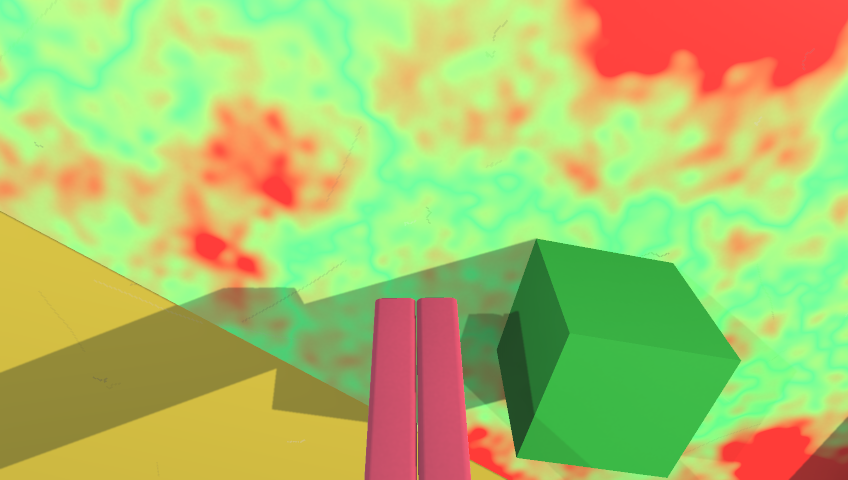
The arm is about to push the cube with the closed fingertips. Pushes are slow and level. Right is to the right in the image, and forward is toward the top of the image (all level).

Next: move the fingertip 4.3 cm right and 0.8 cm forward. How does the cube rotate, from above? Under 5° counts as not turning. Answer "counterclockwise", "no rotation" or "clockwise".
clockwise

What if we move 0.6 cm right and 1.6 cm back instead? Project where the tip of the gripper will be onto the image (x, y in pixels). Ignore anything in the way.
(442, 385)
